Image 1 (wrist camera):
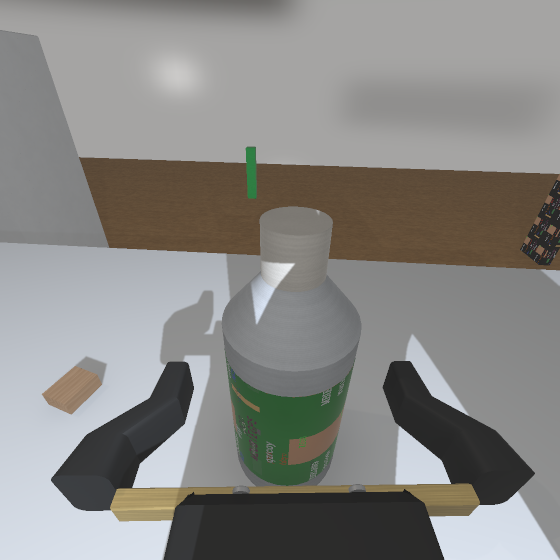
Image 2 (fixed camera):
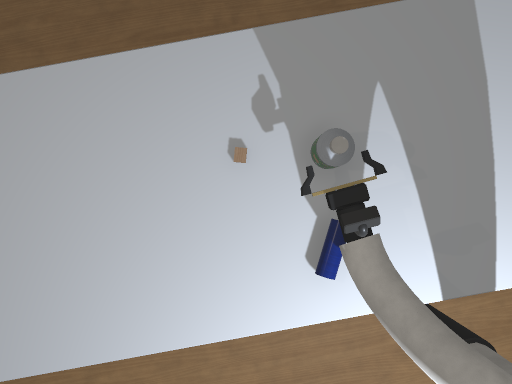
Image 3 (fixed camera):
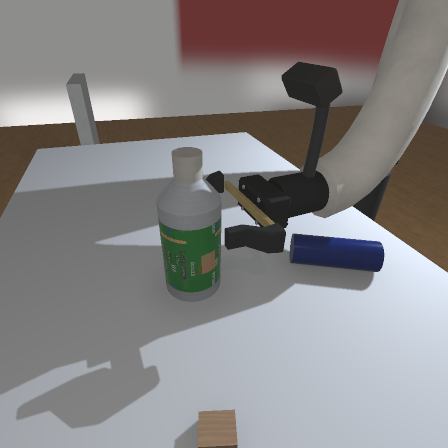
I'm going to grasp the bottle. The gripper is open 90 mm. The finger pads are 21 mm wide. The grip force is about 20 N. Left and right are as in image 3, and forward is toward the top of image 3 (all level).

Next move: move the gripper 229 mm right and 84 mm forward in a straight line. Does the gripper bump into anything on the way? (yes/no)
no
